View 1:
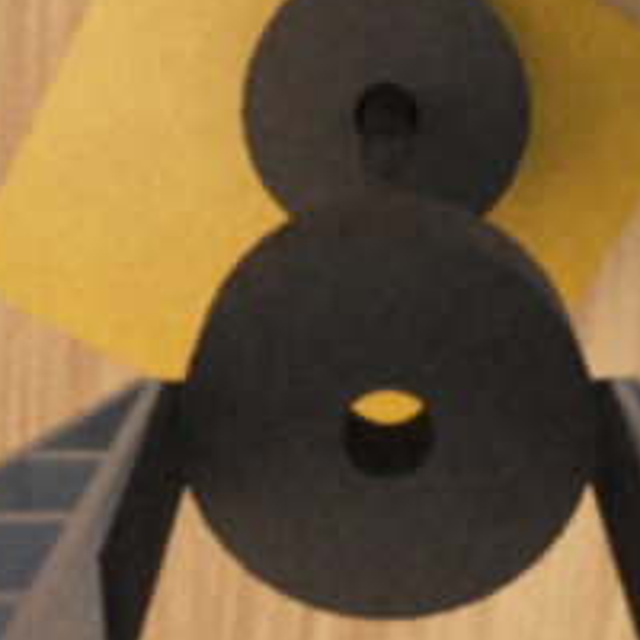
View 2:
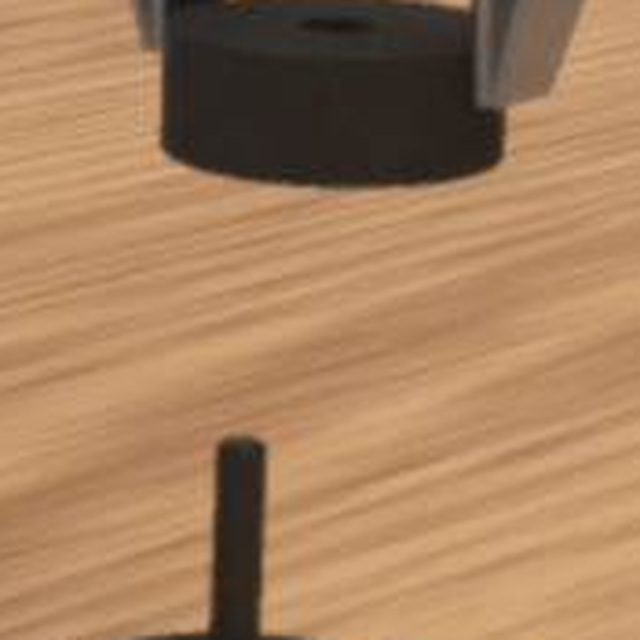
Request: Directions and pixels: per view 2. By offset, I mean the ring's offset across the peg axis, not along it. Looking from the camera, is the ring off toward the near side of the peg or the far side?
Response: Far side

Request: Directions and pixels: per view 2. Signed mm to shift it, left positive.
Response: 9.0 mm

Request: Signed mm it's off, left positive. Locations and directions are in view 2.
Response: -9.0 mm

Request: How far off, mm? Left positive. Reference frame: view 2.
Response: -9.0 mm
